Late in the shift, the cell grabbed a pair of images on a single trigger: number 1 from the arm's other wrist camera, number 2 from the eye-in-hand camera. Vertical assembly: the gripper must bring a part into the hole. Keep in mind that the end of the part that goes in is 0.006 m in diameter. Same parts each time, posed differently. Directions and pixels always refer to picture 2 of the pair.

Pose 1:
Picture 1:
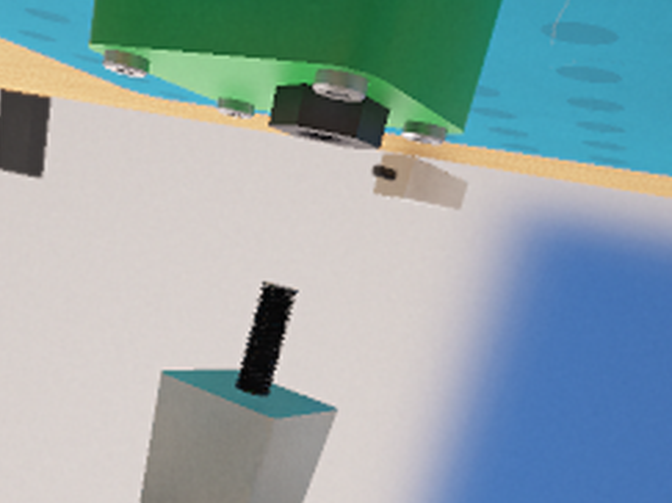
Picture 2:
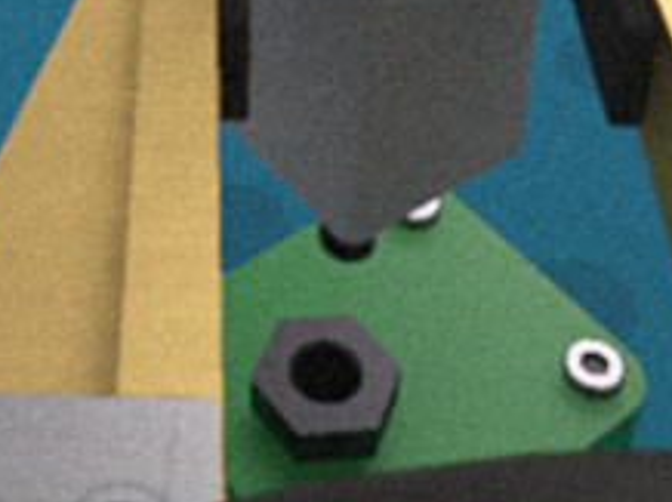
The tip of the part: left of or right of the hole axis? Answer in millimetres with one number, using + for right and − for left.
1
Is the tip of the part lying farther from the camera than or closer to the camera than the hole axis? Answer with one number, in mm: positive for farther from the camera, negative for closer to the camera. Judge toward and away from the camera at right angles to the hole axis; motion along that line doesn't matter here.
0

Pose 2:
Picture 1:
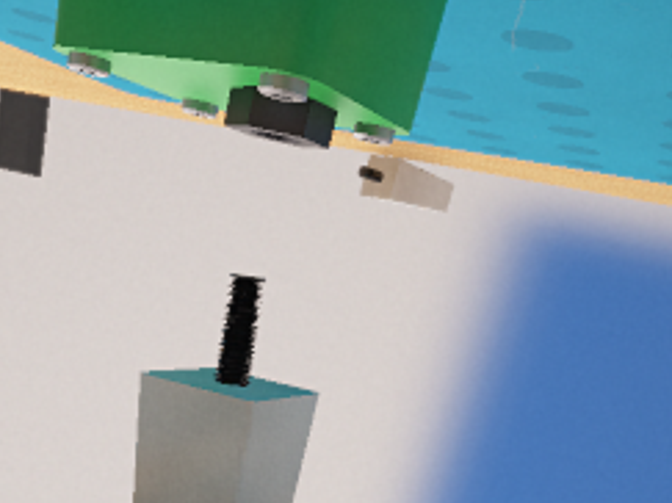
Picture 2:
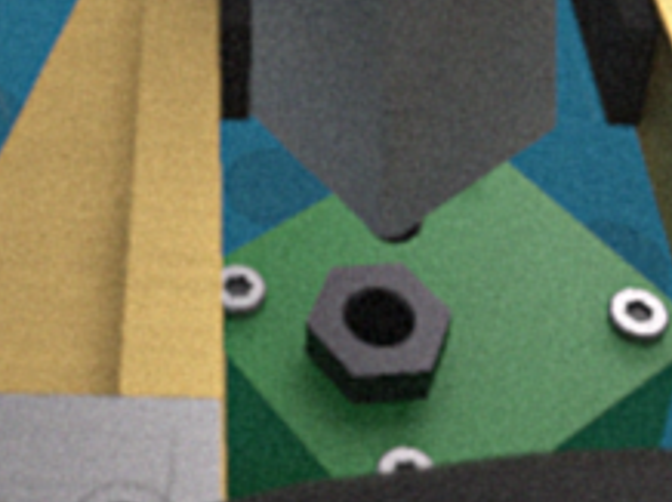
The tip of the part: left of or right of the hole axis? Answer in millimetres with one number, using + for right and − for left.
1
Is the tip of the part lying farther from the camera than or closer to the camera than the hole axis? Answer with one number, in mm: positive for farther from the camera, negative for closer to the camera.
-4

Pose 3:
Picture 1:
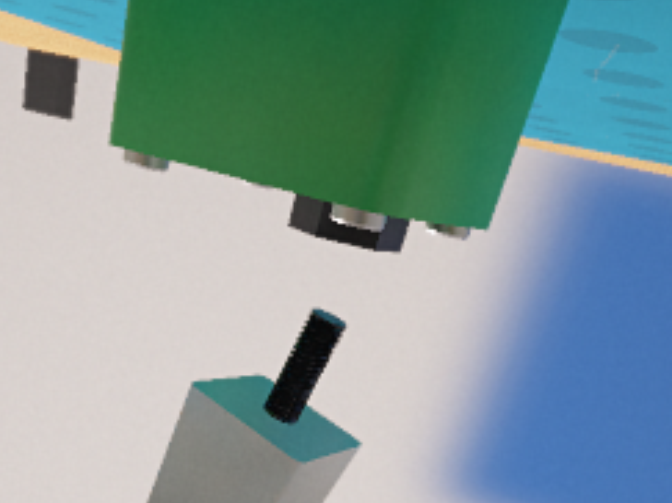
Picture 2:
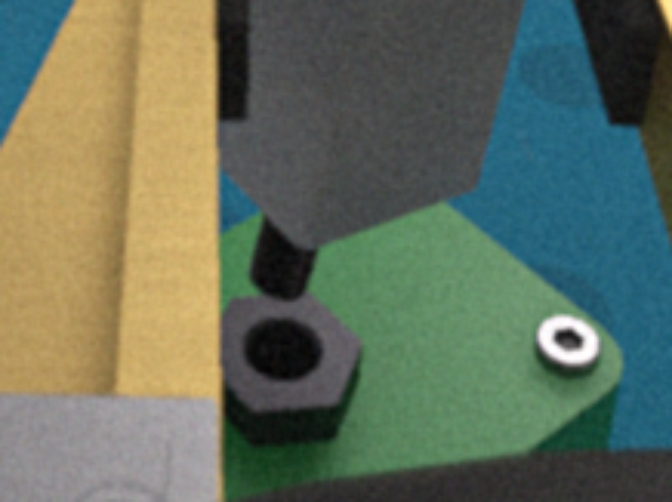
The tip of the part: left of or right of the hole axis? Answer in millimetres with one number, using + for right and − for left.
-1
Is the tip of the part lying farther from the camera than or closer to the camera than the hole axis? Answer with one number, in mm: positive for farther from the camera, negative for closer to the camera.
-1
